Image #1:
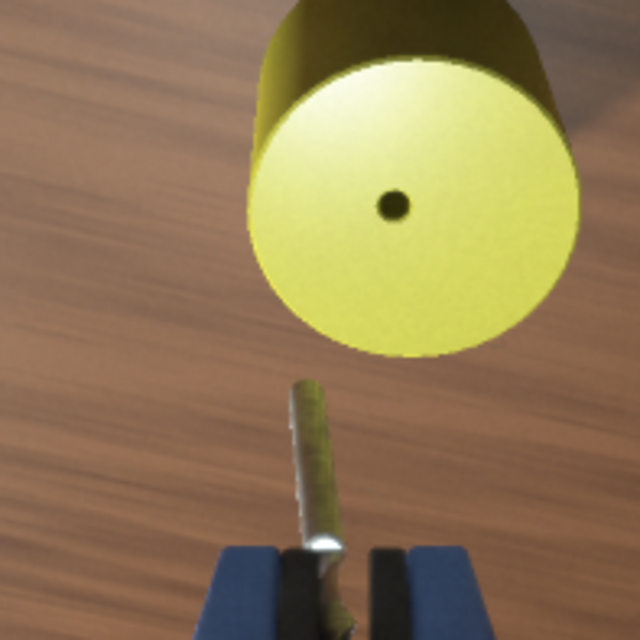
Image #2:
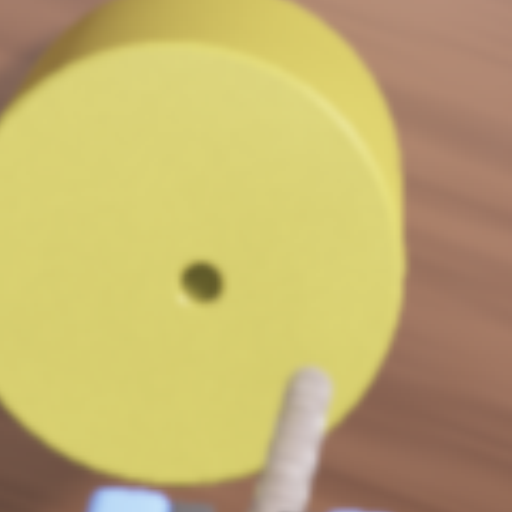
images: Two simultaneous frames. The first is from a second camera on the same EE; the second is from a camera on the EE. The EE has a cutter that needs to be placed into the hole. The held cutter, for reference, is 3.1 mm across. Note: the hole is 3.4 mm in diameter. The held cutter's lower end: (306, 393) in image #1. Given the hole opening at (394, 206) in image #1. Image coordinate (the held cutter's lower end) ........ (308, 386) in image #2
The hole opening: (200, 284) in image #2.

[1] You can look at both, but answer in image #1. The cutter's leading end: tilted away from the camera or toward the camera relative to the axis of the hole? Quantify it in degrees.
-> away, 7 deg
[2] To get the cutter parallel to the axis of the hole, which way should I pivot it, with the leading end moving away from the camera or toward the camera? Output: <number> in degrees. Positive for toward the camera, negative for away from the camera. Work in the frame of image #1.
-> 7
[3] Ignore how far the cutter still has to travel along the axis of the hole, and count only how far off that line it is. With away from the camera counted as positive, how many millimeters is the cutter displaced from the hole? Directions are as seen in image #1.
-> 1.8 mm
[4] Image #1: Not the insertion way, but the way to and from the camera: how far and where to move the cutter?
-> 1.8 mm closer to the camera
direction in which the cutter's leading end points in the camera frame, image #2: [0.16, -0.47, 0.87]
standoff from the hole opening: 29.5 mm
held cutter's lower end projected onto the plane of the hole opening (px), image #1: (309, 225)
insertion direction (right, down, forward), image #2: [0.09, -0.38, 0.92]
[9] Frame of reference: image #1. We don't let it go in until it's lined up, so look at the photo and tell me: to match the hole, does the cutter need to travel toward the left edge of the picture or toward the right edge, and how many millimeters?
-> Toward the right edge, 9.0 mm
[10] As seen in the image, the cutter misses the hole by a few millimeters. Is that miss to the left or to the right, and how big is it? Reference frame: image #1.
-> To the left, 9.0 mm
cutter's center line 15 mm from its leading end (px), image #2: (282, 486)
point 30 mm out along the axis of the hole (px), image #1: (410, 374)
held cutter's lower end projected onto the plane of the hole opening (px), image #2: (319, 269)
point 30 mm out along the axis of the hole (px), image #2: (170, 405)
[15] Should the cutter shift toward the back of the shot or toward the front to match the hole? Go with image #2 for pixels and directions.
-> Toward the back
